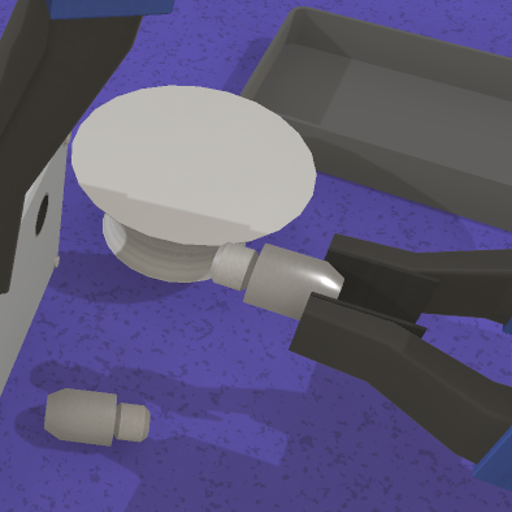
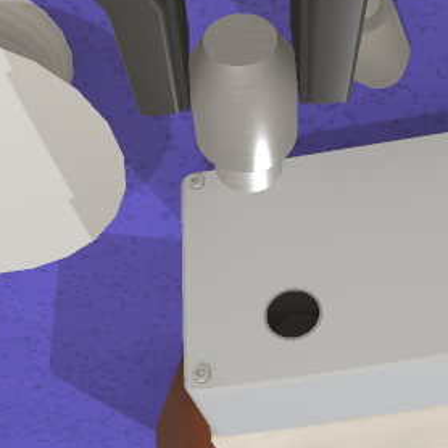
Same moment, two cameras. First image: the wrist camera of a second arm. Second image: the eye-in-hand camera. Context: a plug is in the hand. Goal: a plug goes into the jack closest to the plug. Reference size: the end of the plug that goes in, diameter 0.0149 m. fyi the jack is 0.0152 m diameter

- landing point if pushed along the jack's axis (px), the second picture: (292, 308)
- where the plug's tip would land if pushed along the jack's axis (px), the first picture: (41, 218)
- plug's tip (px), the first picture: (215, 260)
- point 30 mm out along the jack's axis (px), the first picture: (121, 234)
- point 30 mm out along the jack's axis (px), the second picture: (275, 257)
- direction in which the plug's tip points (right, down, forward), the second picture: [0.00, 0.59, 0.81]
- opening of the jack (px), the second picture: (292, 313)
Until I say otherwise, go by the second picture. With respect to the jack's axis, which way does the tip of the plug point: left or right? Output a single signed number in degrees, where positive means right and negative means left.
-8
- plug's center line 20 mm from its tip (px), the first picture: (271, 278)
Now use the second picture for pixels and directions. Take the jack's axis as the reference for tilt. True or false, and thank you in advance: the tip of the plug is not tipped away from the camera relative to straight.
False
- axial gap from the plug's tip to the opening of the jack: 64.0 mm
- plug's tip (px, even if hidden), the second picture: (249, 170)
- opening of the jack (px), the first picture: (41, 214)
